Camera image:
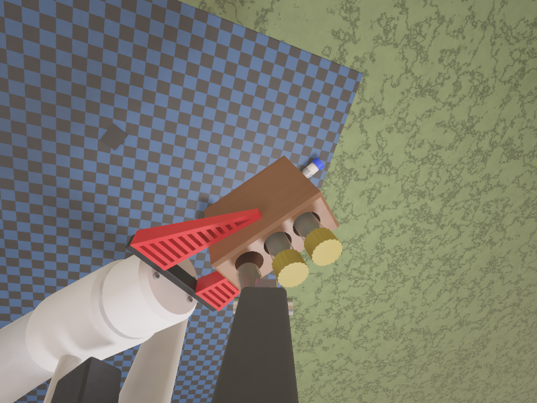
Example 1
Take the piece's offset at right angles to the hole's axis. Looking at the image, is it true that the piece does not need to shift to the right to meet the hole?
No
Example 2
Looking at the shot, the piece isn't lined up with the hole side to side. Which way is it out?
Left
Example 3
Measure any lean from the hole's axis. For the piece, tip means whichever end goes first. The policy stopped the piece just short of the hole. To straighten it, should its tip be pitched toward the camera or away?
Its tip should be pitched toward the camera.
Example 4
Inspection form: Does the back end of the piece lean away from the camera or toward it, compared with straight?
The back end leans 17° toward the camera.
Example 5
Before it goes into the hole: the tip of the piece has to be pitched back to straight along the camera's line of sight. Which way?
Toward the lens
